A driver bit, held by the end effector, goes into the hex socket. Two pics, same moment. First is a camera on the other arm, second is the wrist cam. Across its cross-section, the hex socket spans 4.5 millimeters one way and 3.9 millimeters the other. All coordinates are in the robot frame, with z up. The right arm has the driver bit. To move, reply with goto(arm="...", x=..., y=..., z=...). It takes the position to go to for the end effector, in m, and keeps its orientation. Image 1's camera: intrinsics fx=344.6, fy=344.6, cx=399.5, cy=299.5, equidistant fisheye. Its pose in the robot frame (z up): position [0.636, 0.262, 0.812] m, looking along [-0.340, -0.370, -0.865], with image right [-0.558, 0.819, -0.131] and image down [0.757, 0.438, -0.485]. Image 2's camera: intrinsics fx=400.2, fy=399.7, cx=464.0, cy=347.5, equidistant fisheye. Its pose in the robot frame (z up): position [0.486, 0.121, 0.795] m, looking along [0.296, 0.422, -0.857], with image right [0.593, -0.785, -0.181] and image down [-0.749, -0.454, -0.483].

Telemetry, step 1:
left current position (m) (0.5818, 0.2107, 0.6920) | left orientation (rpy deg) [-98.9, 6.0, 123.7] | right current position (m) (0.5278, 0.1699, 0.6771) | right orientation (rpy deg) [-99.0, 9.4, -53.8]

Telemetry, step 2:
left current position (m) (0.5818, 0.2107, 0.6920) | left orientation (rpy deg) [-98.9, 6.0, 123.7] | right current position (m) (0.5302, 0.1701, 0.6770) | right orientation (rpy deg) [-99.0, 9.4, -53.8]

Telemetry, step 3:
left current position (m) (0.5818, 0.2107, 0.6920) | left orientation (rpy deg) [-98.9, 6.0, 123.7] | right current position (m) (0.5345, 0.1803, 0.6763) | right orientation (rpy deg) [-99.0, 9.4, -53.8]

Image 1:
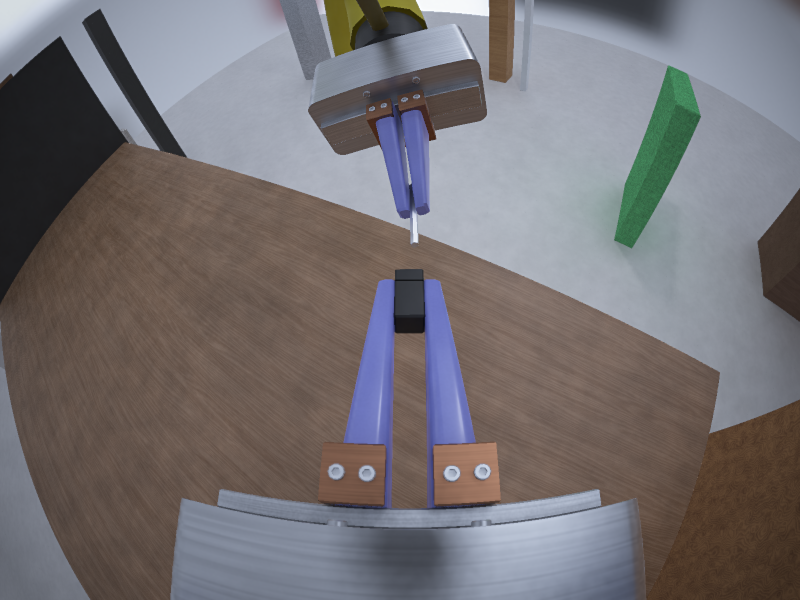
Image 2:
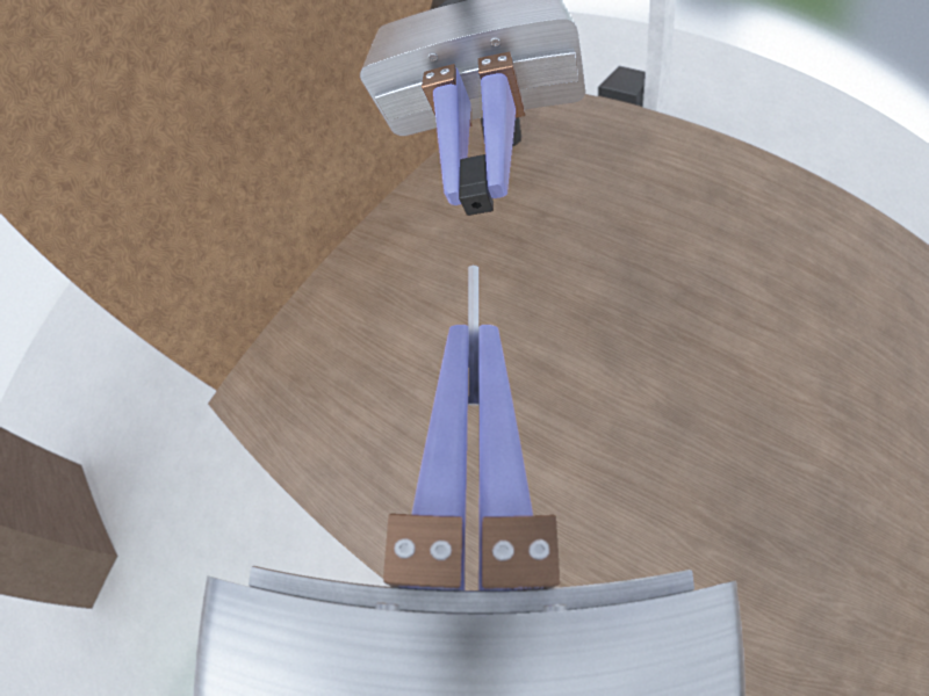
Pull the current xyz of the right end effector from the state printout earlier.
(0.5345, 0.1803, 0.6763)

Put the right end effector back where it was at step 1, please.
goto(arm="right", x=0.5278, y=0.1699, z=0.6771)

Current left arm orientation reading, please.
[-98.9, 6.0, 123.7]

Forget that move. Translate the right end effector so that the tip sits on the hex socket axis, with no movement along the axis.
goto(arm="right", x=0.5350, y=0.1780, z=0.6818)
